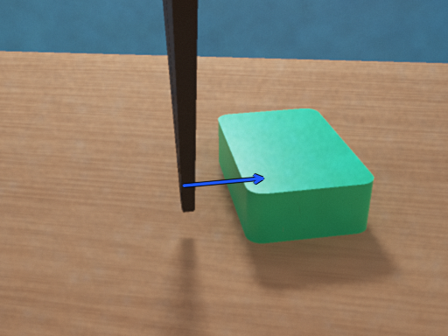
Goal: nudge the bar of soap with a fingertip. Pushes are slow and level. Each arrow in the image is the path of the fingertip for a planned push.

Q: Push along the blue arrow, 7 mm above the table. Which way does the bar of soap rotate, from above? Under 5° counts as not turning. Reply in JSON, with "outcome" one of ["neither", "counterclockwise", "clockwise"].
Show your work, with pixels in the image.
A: The push goes from (184, 185) to (262, 178).
In the image, it goes mostly right.
The center of mass is at (285, 167). Projected to the push's height, it's at (285, 177).
The push's line passes through the center of mass.
Pushing right, through the center of mass, slides it with almost no turn.
Answer: {"outcome": "neither"}
